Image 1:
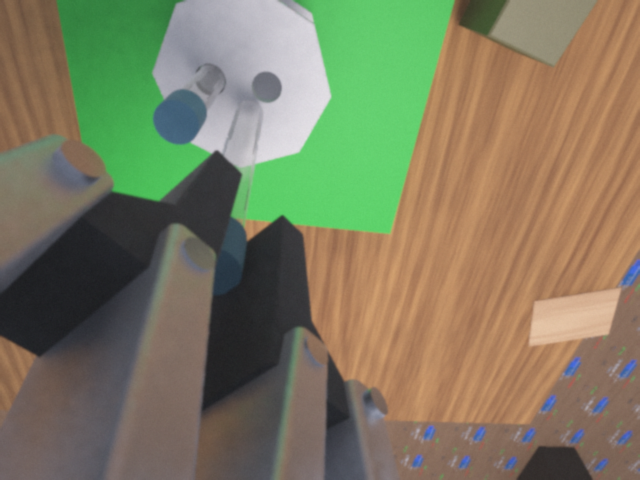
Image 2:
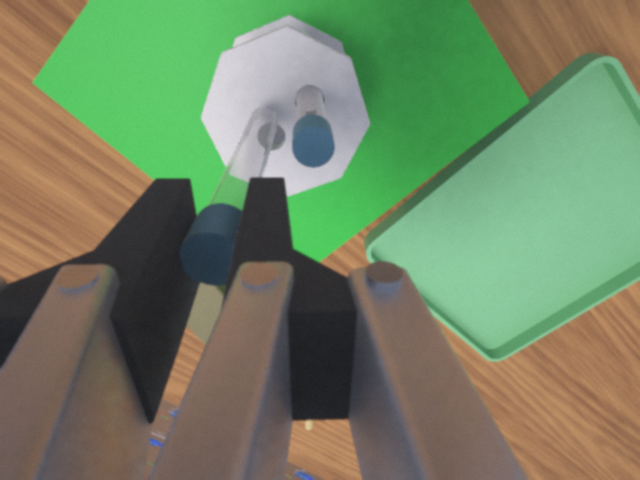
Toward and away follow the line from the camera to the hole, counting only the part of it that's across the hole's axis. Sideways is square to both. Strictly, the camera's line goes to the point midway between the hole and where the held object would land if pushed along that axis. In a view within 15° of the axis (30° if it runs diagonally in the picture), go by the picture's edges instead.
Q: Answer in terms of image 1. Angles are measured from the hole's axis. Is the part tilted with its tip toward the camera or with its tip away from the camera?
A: It's tilted 2° with its tip toward the camera.
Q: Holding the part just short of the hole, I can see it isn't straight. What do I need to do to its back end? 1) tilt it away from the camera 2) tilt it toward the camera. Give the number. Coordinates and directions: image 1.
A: 2
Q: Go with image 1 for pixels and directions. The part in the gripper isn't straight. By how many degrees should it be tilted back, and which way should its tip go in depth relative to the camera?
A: 2°, tip away from the camera
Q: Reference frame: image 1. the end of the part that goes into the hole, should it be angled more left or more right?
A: right
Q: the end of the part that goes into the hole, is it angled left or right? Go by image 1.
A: left
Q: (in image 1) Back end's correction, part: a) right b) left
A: b
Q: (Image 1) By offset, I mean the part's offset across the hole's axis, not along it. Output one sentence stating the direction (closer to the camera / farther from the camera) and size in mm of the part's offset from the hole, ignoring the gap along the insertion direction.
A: The part is 8.4 mm farther from the camera.
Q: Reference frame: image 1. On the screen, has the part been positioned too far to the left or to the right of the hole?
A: It has been positioned too far to the left.
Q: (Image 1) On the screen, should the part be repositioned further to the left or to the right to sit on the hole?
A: It should be repositioned further to the right.
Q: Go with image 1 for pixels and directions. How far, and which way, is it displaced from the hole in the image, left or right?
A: 2.9 mm left
